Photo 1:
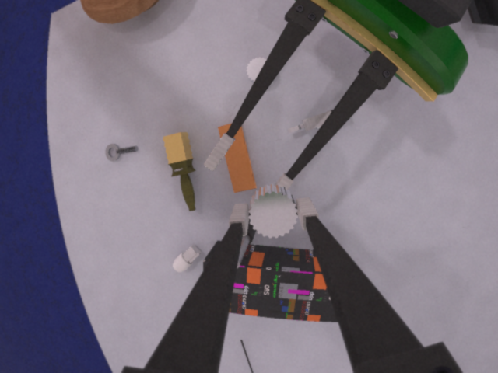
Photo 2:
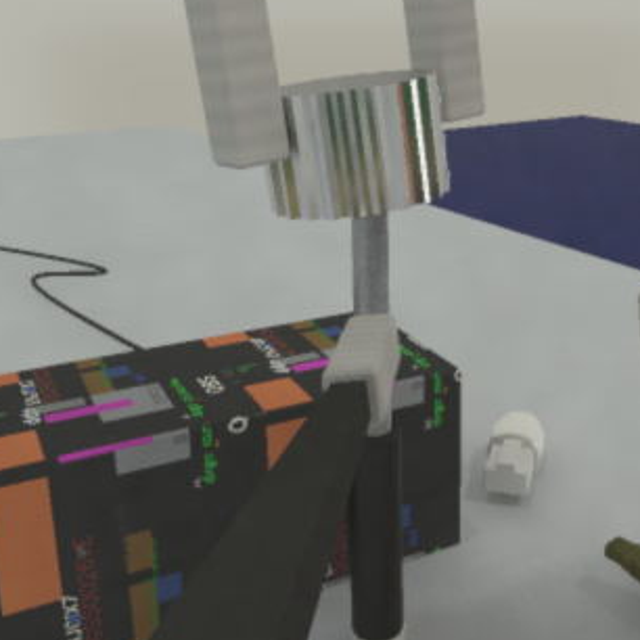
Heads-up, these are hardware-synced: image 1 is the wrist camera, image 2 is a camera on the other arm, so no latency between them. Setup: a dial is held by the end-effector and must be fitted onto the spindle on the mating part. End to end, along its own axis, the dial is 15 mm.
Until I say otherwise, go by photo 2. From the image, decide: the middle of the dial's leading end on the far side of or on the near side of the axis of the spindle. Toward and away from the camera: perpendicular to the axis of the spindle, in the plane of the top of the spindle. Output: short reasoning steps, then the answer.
Photo 2: leading end at [361, 197], spindle at [369, 214]
Photo 1: leading end at [272, 205], spindle at [234, 264]
Let g be the gap along the axis, d the offset away from photo 2's camera, and s the offset to the right in photo 2
s ≈ -1.2 mm
In photo 2 it looks 2.2 mm out along the axis: 0.97 g + 0.23 d = 2.2
In photo 1 it looks -34.8 mm out along the axis: 0.49 g + 0.87 d - 0.08 s = -34.8
Solving: g = 13.6 mm, d = -47.8 mm
Answer: near side
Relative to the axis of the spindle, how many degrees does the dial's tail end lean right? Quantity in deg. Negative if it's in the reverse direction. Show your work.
Leading end at [361, 197]
10 mm back along its center line: [350, 119]
If it were straight, that would be at [359, 119]
The difference has a component of 9.1 px left
At about 8.0 px/mm, that's 9.1 / 8.0 = 1.1 mm
Its tail end leans asin(1.1 / 10) = 6° that way, so its leading end points right
Answer: -6
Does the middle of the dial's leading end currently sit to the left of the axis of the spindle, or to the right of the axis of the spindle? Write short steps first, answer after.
Leading end at [361, 197], spindle at [369, 214]
Gap along the axis ≈ 13.6 mm
Pushed straight on, it lands at [363, 298]
Its miss has a component of 7.6 px left
Scale that way ≈ 6.37 px/mm
Offset = 7.6 / 6.37 = 1.2 mm
Answer: left
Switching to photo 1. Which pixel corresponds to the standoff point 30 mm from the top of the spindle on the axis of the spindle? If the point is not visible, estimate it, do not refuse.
[222, 289]
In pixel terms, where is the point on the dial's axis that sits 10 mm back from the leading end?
[273, 212]
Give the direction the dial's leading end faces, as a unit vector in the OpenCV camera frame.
[0.05, -0.25, 0.97]
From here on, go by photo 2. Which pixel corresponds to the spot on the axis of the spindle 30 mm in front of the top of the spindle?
[366, 45]
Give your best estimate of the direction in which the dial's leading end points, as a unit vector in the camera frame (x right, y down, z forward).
[0.11, 0.96, 0.27]
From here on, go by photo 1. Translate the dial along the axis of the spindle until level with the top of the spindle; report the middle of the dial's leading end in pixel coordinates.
[274, 199]
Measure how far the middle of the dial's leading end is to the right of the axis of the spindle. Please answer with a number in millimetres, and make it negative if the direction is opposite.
+7.9
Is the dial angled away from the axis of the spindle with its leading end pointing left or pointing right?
left
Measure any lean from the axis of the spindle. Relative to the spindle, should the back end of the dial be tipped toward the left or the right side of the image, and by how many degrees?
Toward the left side, 6 degrees
